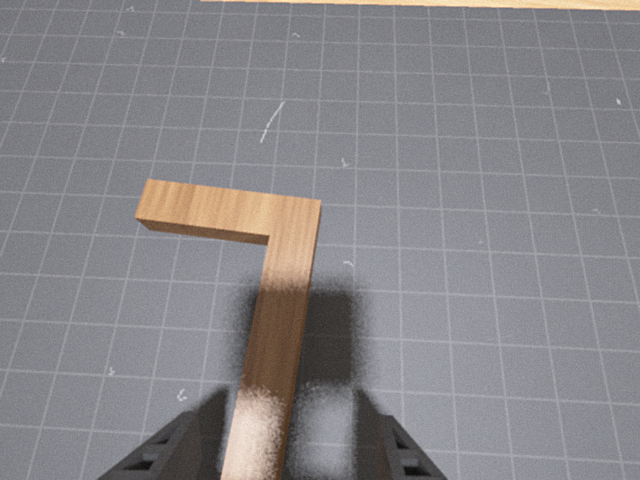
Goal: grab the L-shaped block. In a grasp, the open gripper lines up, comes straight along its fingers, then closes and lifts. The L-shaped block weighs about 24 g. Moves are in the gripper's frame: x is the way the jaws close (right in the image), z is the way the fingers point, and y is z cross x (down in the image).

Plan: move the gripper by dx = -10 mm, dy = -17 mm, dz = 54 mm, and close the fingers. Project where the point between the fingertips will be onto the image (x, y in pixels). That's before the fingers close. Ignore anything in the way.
(276, 296)

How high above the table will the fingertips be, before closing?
8 mm

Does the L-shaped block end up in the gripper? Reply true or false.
true

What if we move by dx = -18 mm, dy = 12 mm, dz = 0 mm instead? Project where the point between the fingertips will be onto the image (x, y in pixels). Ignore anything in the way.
(221, 472)

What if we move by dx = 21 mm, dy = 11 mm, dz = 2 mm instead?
(365, 466)

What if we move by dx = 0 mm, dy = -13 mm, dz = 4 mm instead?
(288, 385)

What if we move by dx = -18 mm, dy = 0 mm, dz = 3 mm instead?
(224, 427)
